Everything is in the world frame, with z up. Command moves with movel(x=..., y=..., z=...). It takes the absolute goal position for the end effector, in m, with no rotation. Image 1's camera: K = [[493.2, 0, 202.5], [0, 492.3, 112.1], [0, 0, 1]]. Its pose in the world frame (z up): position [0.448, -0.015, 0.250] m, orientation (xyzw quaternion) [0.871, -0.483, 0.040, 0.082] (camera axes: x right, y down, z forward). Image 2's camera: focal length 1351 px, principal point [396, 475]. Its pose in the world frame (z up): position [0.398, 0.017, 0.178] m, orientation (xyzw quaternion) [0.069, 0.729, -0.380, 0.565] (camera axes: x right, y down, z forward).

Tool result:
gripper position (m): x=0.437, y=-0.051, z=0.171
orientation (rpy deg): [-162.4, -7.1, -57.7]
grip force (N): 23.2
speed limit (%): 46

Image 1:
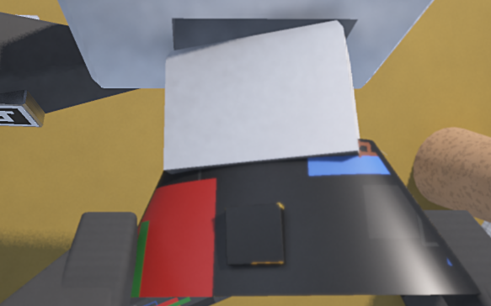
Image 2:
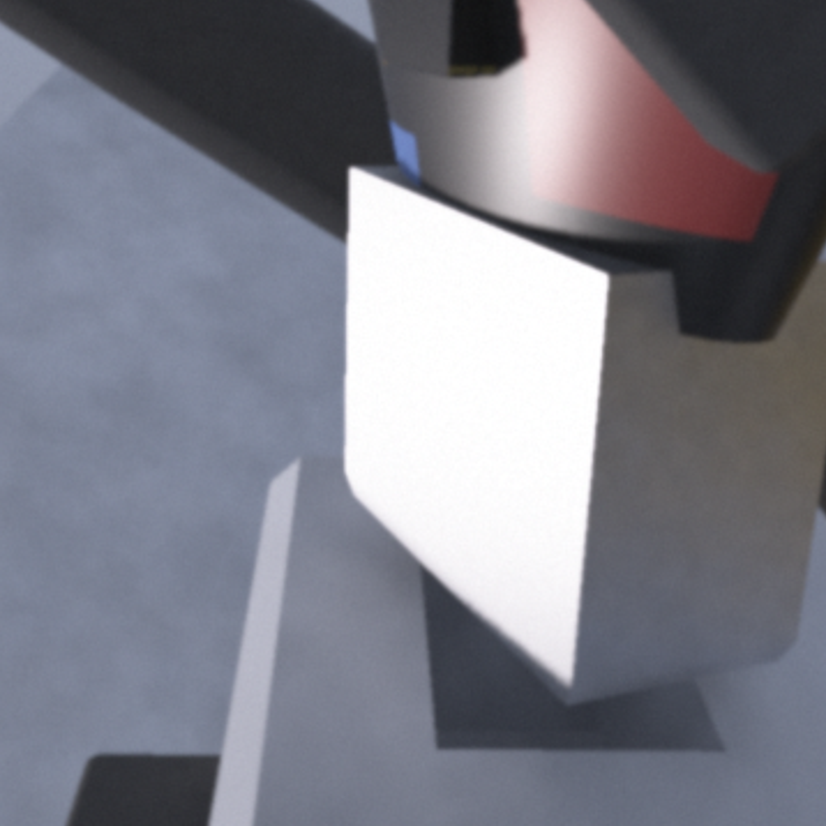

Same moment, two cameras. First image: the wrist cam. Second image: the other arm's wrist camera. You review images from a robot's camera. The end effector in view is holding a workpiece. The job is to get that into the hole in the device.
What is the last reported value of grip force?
23.2 N
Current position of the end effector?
x=0.437, y=-0.051, z=0.171
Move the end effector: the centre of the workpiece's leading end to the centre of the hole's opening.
movel(x=0.439, y=-0.050, z=0.169)
